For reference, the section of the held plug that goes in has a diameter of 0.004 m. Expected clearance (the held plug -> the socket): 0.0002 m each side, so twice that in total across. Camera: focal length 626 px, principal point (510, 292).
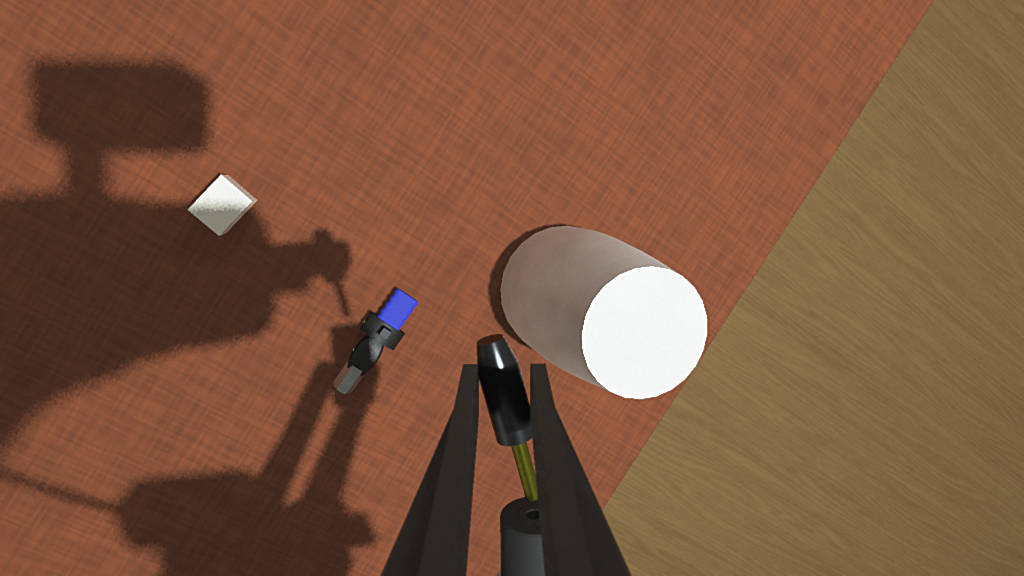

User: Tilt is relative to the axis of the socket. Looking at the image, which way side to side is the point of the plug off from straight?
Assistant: Right
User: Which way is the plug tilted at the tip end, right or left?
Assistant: Right
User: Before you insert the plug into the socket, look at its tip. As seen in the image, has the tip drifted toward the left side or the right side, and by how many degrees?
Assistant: The right side, 14 degrees
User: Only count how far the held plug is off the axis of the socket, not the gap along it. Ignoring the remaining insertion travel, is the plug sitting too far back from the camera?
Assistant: Yes.
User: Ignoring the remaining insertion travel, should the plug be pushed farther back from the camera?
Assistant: No.
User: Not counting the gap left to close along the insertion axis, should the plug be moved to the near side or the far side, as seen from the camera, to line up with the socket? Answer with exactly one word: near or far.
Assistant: near
